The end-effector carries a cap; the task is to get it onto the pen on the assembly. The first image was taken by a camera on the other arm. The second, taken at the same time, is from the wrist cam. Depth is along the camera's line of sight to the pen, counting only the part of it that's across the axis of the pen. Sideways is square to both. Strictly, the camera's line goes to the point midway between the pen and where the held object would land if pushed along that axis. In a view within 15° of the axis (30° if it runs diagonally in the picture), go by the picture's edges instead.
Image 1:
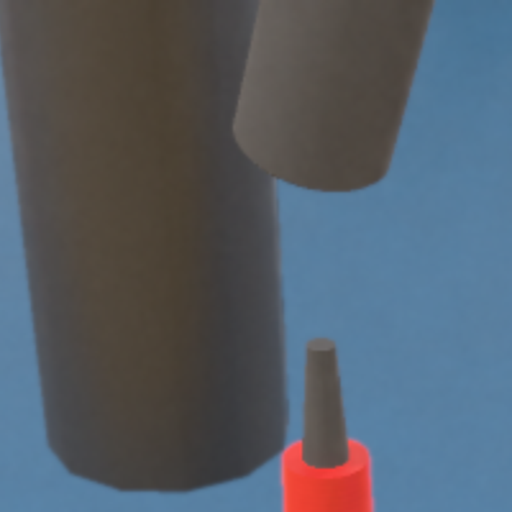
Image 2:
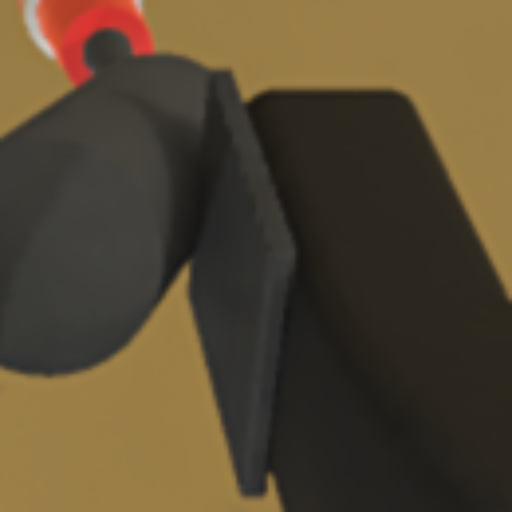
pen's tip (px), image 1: (320, 344)
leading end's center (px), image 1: (311, 147)
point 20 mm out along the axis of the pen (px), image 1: (306, 32)
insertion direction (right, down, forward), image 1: [-0.02, 0.82, 0.57]
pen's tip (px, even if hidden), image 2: (124, 84)
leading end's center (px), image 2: (157, 144)
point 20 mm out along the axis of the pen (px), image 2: (177, 180)
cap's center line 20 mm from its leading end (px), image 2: (88, 211)
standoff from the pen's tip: 13.0 mm
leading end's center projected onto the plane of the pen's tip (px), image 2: (125, 84)
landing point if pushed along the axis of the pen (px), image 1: (320, 344)
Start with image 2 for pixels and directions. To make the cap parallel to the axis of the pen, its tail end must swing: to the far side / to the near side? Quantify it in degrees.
far side, 14°
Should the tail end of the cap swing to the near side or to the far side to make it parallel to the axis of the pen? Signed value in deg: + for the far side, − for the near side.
14
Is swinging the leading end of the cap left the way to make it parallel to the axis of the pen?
yes
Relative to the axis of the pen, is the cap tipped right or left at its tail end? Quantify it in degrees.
left, 11°
